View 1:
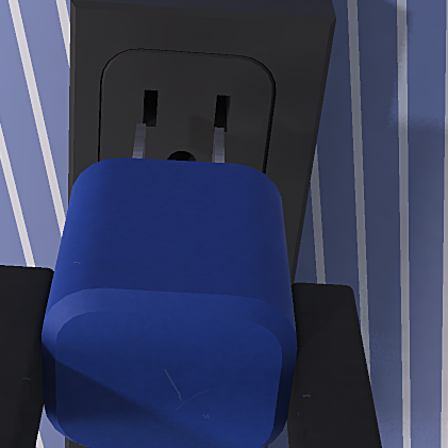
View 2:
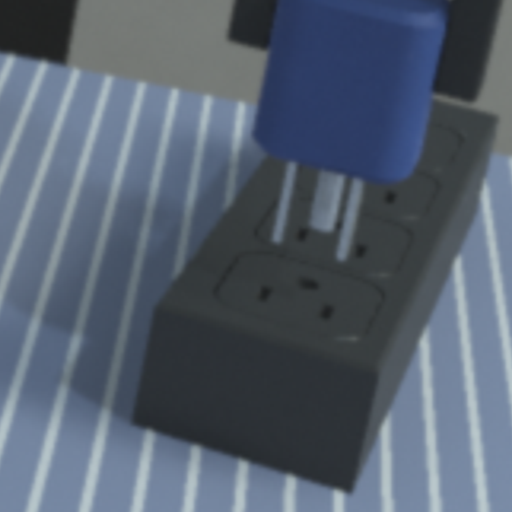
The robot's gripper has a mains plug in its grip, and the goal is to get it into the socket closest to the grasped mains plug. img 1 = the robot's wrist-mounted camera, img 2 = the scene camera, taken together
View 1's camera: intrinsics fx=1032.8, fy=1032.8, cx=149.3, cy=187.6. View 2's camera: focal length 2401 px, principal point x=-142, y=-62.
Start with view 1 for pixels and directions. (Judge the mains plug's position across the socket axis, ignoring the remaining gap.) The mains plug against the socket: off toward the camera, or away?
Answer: toward the camera
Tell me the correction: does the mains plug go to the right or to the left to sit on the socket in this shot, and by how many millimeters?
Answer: To the right, 0.8 millimeters
